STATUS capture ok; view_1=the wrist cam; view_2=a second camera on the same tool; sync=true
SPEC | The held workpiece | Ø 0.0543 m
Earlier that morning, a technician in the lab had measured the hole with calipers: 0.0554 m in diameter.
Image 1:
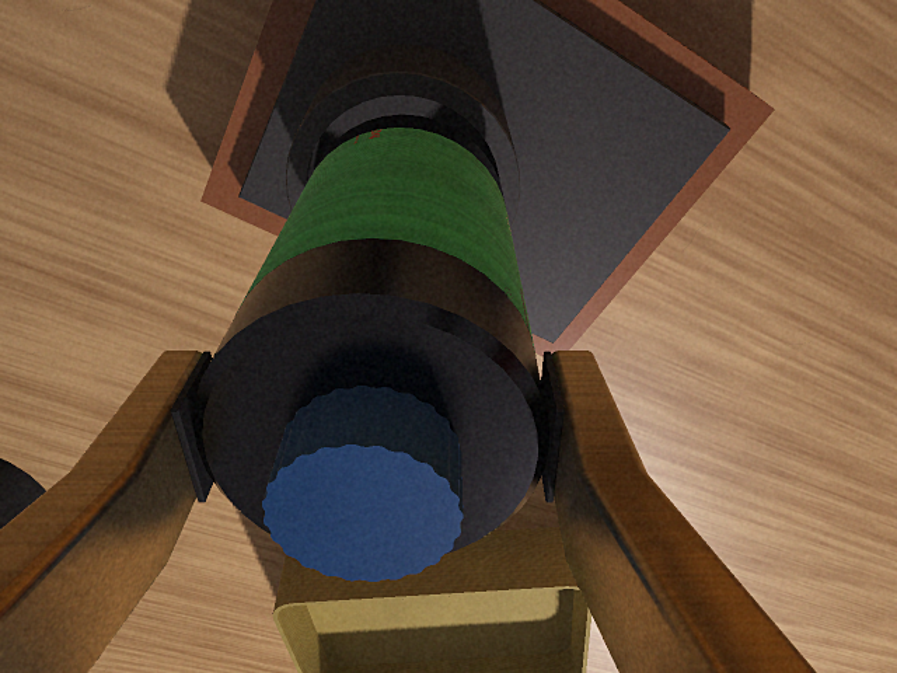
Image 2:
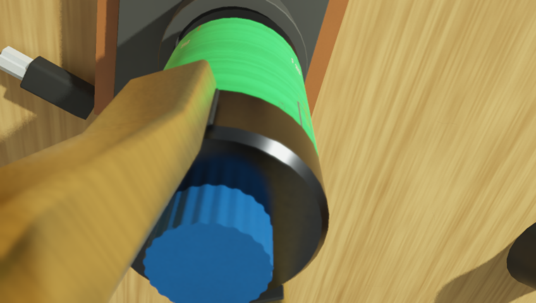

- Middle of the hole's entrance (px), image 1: [403, 194]
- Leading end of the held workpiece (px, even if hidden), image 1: [406, 212]
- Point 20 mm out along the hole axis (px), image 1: [400, 226]
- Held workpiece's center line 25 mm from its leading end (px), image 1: [401, 251]
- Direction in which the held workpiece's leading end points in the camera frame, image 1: [0.00, -0.54, 0.84]
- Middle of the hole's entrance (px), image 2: [233, 69]
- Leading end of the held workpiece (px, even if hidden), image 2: [237, 72]
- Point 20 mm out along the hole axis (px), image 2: [233, 86]
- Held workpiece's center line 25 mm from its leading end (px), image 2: [233, 97]
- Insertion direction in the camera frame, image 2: [-0.06, -0.51, 0.86]
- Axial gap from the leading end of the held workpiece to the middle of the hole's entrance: 8 mm
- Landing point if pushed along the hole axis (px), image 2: [236, 66]
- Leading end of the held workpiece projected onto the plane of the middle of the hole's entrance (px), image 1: [407, 200]
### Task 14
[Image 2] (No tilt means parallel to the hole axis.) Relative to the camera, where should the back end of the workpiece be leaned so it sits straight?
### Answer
Toward the camera
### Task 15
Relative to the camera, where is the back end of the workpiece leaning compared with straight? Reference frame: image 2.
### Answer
Away from the camera
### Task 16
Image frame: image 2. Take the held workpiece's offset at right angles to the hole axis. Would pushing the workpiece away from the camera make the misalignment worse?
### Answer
No
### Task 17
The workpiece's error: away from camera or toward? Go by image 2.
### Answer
Toward the camera.
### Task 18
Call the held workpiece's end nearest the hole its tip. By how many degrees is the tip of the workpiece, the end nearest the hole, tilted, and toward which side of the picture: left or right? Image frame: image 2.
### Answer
3.5° to the right
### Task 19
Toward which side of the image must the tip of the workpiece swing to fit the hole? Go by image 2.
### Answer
Left
